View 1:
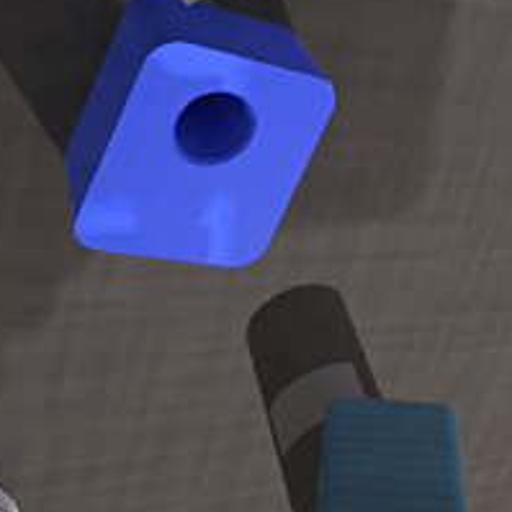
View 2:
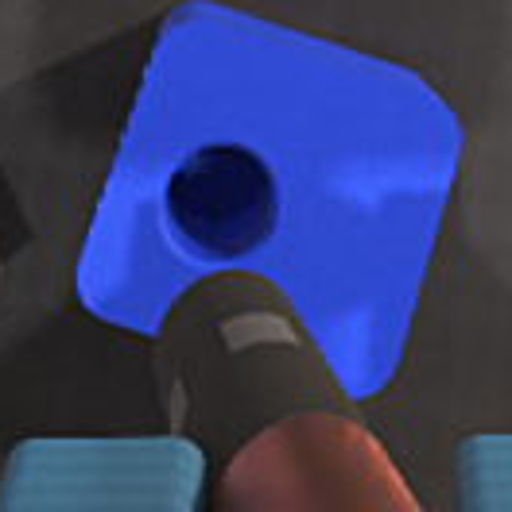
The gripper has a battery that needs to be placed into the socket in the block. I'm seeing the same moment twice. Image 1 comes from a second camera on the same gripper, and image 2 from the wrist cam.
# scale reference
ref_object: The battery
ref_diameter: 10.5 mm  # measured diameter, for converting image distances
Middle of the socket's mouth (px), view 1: (214, 128)
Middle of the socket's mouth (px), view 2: (218, 205)
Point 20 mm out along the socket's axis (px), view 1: (250, 213)
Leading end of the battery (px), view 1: (295, 318)

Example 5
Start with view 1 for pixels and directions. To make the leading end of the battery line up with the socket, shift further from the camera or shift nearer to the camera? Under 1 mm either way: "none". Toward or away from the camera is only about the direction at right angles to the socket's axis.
none
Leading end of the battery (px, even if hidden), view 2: (226, 345)
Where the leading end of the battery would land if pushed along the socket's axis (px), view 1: (214, 128)
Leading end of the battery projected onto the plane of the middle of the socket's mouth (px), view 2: (219, 204)
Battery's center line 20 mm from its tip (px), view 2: (285, 478)

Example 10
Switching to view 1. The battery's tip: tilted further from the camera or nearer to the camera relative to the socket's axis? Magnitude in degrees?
Nearer, 8 degrees

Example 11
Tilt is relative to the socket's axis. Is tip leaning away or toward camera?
toward
